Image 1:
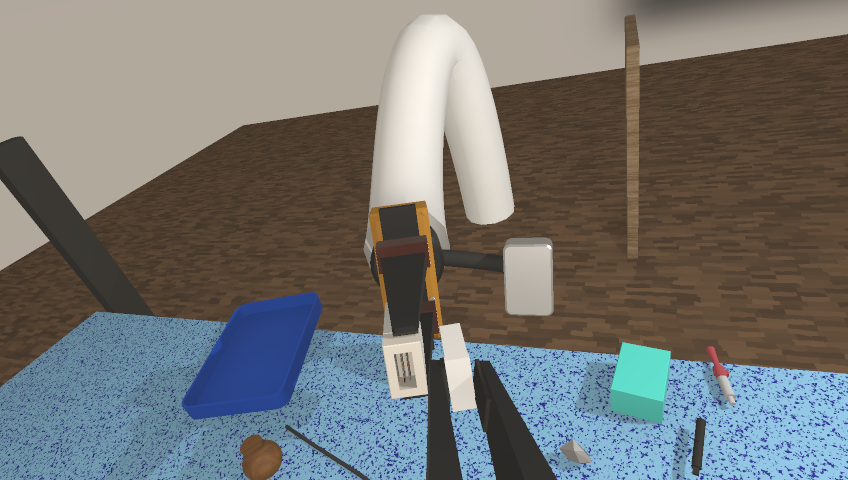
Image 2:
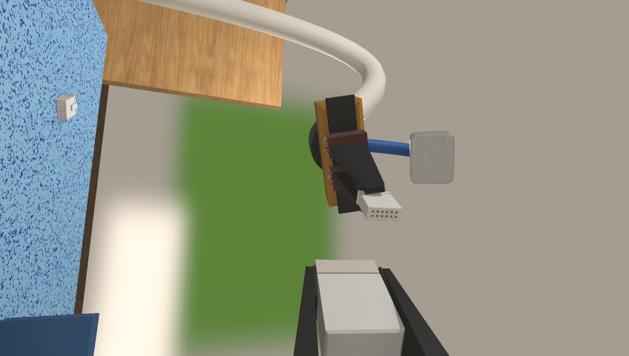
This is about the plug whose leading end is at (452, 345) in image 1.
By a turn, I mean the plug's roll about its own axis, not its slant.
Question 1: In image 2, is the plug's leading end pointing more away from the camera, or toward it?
Toward

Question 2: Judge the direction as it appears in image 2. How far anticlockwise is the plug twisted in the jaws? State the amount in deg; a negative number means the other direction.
-12
